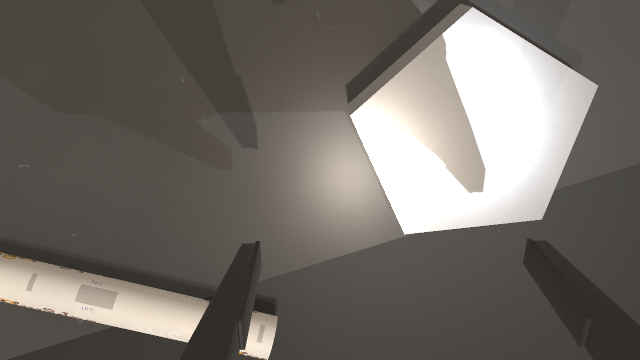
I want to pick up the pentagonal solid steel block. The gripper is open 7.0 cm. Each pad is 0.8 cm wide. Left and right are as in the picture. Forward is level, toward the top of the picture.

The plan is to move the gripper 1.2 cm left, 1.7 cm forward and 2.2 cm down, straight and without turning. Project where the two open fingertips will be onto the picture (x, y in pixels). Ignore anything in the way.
(227, 164) and (465, 162)

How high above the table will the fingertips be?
1.9 cm

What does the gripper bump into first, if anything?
Nothing
